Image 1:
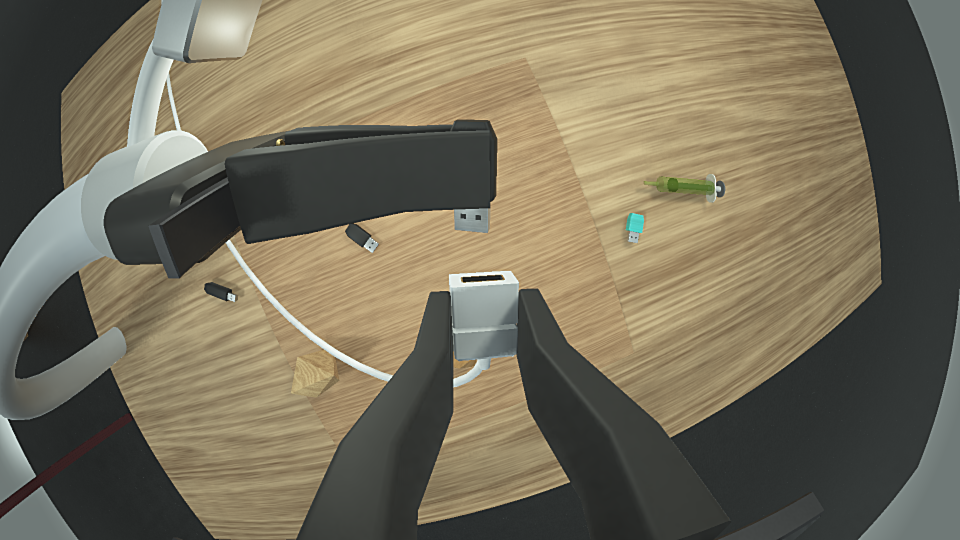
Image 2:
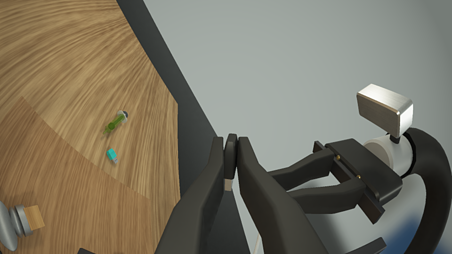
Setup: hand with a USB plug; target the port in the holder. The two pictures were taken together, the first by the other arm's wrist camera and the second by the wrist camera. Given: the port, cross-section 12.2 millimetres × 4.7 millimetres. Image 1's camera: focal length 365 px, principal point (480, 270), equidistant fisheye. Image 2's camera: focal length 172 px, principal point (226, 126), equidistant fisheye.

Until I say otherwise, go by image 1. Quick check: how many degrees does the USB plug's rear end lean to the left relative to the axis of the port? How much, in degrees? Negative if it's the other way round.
-1
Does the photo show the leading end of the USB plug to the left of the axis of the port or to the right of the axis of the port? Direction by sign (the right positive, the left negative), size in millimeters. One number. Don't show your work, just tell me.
-3
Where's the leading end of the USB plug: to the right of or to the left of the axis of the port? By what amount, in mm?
Left, 3 mm
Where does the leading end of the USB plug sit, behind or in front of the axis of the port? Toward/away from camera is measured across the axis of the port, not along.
Behind
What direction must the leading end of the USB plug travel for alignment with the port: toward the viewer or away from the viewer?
Toward
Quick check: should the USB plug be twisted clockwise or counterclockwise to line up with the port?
counterclockwise
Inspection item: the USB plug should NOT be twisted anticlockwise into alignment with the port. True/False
False
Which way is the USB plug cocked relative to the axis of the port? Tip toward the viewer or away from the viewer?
Away
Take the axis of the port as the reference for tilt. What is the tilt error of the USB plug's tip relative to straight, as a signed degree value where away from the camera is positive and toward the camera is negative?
+14°
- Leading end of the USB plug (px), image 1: (472, 229)
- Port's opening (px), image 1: (482, 278)
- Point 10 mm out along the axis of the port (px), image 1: (481, 246)
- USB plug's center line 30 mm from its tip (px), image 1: (472, 145)
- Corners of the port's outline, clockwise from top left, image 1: (461, 277), (500, 275), (503, 279), (463, 282)
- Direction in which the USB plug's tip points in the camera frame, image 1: [0.00, 0.85, 0.52]
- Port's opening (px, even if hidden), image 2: (260, 185)
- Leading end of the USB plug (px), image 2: (229, 185)
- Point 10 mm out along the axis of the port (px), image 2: (259, 176)
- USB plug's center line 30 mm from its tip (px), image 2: (231, 149)
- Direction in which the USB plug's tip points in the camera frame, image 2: [-0.03, 0.91, 0.40]
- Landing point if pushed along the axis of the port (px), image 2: (232, 195)
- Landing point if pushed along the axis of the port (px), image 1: (473, 259)
